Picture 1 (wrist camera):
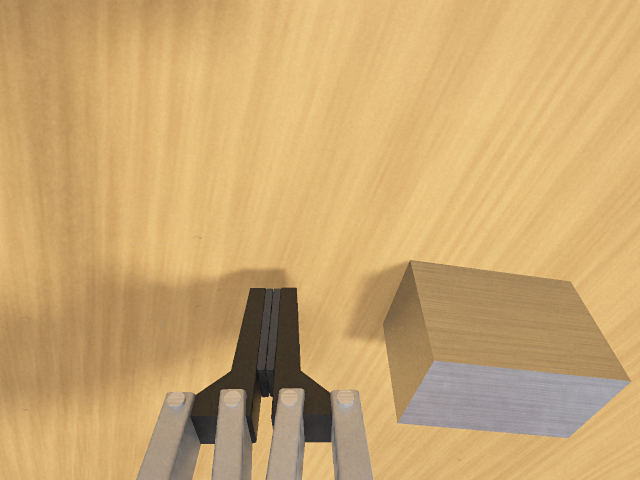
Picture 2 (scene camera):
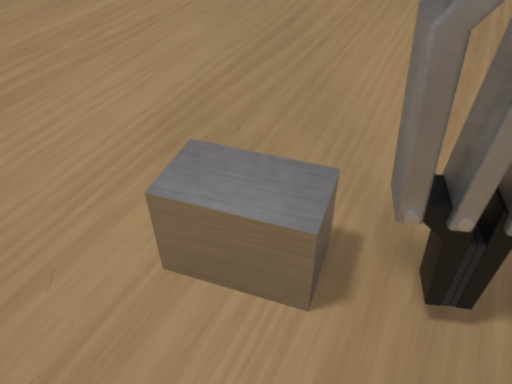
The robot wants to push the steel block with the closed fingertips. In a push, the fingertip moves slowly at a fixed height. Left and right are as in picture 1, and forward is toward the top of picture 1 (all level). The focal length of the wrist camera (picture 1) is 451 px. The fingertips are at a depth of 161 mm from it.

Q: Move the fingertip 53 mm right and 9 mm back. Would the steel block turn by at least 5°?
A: No

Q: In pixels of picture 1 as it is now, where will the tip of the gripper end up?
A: (419, 318)

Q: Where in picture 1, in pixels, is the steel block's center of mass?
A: (488, 348)
